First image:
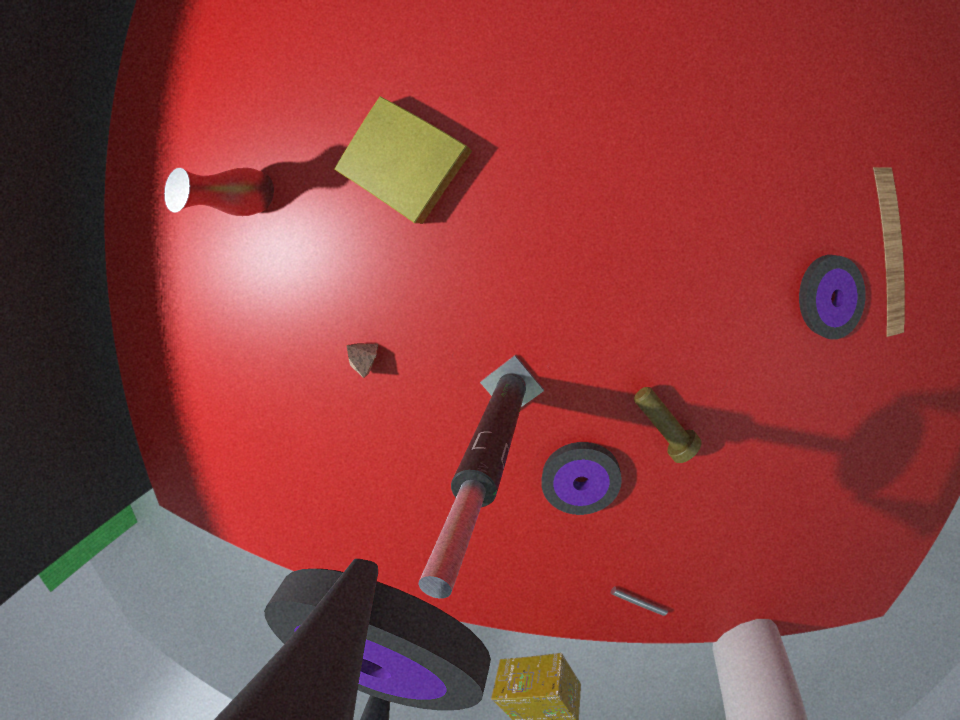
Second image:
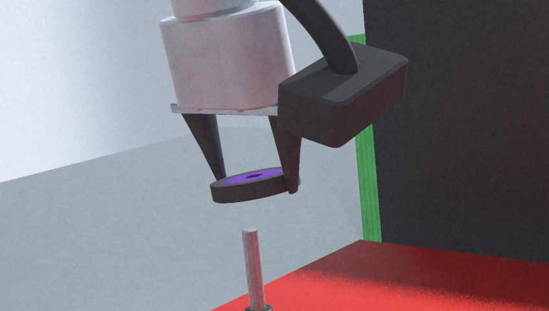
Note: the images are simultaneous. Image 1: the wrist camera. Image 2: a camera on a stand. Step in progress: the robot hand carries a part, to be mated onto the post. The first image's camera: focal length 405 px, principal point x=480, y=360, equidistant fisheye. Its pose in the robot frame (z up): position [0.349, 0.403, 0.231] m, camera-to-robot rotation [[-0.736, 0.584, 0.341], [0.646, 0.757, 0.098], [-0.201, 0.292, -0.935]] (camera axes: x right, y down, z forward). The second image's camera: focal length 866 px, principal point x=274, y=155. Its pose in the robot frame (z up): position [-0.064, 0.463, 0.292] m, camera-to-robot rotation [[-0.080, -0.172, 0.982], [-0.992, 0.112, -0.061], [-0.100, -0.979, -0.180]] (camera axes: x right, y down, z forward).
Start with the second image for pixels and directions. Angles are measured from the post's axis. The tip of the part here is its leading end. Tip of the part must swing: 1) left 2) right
1
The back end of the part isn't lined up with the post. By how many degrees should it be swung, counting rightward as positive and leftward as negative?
+5°
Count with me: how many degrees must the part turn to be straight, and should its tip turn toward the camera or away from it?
4 degrees, away from the camera.
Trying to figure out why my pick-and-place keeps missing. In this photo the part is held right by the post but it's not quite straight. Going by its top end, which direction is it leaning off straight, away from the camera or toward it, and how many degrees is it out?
Away from the camera, 4°
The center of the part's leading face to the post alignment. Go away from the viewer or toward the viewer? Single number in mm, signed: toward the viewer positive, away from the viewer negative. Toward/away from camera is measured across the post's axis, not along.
+3.1
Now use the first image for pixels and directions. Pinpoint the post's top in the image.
x=435, y=587
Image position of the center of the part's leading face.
x=381, y=634
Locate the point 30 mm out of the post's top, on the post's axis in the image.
x=398, y=676
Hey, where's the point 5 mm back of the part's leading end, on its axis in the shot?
x=374, y=650
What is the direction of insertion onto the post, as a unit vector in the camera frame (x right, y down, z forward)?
[0.20, -0.29, 0.94]
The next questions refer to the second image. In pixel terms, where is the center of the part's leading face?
x=257, y=192
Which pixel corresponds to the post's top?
x=249, y=229
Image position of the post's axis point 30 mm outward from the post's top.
x=243, y=180
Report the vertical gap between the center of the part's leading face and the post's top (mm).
21.2 mm
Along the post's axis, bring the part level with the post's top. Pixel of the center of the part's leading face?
x=260, y=227
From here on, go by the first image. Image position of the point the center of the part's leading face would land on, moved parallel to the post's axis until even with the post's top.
x=410, y=575
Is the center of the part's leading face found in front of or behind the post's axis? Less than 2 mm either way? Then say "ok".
ok
